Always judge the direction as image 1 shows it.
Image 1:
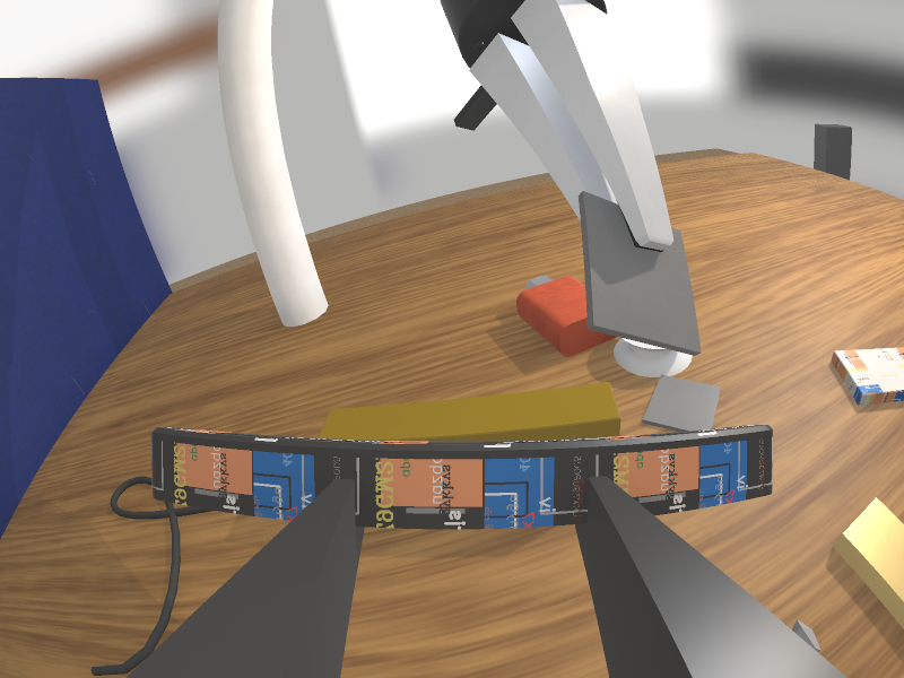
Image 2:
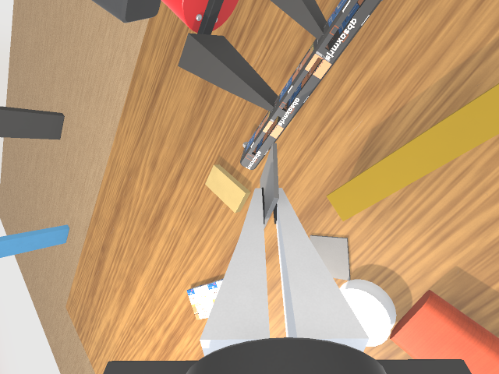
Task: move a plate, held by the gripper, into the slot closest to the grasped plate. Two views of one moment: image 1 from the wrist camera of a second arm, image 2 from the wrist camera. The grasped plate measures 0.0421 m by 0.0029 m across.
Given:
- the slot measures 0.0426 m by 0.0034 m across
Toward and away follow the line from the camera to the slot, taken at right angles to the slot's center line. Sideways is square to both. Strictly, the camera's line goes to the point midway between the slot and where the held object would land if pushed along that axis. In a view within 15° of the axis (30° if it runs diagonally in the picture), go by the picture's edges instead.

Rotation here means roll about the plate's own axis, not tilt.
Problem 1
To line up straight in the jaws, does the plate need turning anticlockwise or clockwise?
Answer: Clockwise
